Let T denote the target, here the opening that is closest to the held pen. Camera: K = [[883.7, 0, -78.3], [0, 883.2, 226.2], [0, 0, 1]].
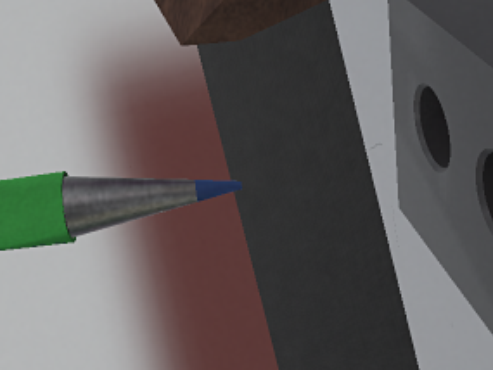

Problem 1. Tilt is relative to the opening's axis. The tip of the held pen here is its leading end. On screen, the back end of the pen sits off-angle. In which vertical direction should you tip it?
Down
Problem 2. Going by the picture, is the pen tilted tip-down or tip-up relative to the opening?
tip-down
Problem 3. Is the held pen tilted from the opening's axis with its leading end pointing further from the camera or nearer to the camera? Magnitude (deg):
Nearer, 6°
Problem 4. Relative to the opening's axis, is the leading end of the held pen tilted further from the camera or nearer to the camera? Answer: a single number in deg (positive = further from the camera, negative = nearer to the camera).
-6
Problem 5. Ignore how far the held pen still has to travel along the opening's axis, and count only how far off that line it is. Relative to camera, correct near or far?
Far
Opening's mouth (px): (431,128)
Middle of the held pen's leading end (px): (241,185)
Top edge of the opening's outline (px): (421,87)
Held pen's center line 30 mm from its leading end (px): (36,211)
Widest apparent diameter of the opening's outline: 83 px
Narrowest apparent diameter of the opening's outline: 28 px
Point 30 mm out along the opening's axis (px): (209,176)
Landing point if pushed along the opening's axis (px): (440,142)
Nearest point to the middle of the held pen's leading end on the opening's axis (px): (236,171)
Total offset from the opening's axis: 3.1 mm
